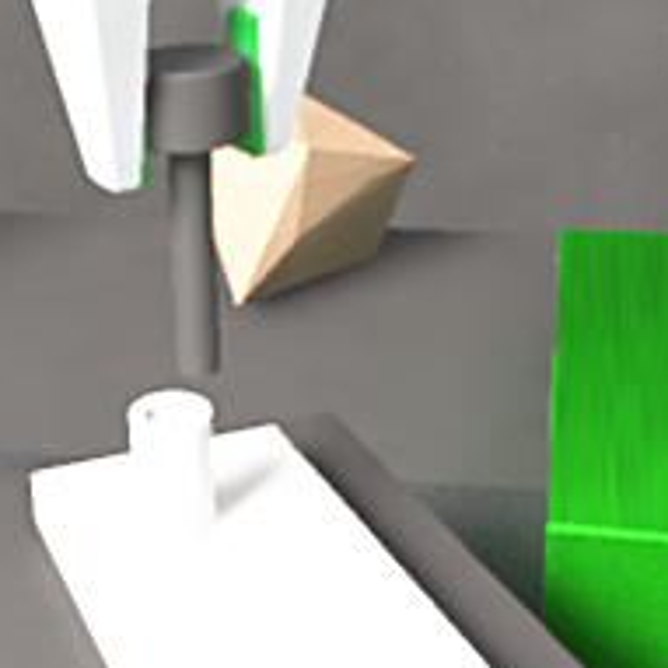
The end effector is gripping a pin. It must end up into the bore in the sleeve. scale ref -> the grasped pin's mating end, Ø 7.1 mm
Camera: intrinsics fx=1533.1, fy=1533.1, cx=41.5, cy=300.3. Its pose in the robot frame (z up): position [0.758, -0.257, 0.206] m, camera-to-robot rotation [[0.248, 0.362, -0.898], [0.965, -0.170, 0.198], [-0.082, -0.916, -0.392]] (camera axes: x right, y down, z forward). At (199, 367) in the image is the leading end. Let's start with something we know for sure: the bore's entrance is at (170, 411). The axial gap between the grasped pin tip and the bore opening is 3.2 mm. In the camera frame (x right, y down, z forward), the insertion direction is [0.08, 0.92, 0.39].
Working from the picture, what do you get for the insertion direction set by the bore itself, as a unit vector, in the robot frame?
[0.00, 0.00, -1.00]

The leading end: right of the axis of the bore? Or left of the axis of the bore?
Right

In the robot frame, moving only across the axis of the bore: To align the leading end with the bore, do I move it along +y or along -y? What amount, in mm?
-y, 7.7 mm

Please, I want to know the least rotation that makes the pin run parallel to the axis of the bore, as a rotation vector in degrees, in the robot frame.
[0, 0, 0]

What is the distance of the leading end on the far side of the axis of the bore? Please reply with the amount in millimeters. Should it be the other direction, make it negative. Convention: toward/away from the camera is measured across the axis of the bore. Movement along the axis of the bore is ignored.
+9.1

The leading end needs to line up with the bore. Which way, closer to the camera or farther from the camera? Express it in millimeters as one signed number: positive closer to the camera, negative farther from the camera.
+9.1

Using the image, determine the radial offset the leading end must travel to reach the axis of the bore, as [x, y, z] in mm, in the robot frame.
[7.1, -7.7, 0.0]

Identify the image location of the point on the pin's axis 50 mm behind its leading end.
(186, 74)

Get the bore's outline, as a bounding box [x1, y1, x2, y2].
[143, 399, 198, 424]

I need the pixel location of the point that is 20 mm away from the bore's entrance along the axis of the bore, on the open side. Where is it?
(164, 298)

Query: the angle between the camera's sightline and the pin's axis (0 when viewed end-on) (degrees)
64°

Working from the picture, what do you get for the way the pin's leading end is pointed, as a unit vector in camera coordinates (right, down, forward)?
[0.08, 0.92, 0.39]

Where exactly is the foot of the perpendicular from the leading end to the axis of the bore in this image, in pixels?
(169, 393)

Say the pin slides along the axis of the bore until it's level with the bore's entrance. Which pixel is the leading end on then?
(200, 385)
